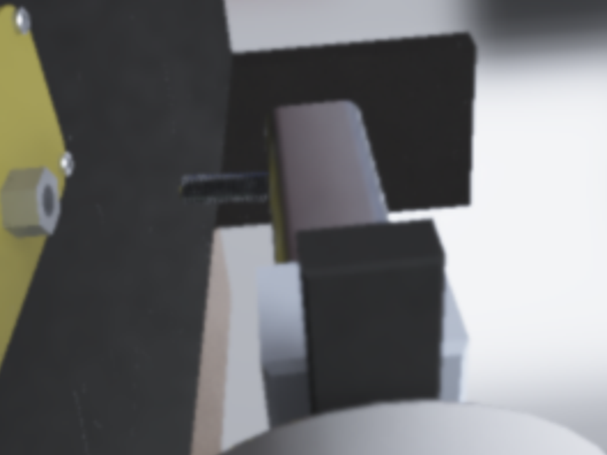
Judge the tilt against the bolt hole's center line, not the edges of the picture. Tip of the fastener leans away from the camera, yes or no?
Yes

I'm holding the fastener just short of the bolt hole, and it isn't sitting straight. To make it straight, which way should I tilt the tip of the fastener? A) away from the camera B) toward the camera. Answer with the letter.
B
